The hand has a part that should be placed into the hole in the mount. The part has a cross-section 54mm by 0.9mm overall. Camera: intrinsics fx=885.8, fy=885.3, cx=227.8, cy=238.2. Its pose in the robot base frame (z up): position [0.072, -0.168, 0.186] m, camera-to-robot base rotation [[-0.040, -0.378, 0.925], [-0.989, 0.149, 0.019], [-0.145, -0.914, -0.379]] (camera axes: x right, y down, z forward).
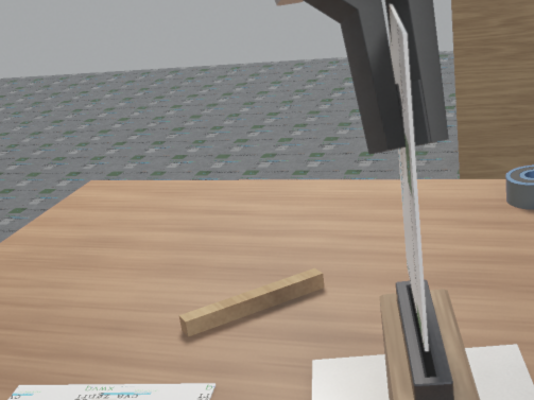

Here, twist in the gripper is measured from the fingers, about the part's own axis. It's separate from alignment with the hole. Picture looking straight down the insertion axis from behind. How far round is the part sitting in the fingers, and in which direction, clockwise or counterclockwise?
16° clockwise
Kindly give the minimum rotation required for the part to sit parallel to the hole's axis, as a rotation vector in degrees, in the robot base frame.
[0, 0, 0]
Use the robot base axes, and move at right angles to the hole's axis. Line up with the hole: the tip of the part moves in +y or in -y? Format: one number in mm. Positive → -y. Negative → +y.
0.8
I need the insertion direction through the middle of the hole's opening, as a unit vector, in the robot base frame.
[0.00, 0.00, -1.00]
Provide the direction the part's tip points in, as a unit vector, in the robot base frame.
[0.00, 0.00, -1.00]
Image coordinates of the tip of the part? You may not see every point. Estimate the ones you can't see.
[416, 305]
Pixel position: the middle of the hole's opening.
[421, 326]
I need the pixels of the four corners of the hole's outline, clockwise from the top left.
[408, 285], [416, 284], [436, 375], [427, 376]
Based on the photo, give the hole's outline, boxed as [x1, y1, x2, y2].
[408, 284, 436, 376]
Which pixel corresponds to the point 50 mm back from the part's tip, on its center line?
[405, 145]
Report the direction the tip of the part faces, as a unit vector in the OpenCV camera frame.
[0.14, 0.91, 0.38]
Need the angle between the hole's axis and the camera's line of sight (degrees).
61°
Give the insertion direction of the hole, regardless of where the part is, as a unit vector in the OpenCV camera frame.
[0.14, 0.91, 0.38]
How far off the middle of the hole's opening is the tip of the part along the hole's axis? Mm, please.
7.1 mm
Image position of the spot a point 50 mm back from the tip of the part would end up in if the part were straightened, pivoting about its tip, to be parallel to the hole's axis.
[405, 145]
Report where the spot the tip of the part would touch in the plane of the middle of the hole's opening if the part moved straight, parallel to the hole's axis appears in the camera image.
[418, 326]
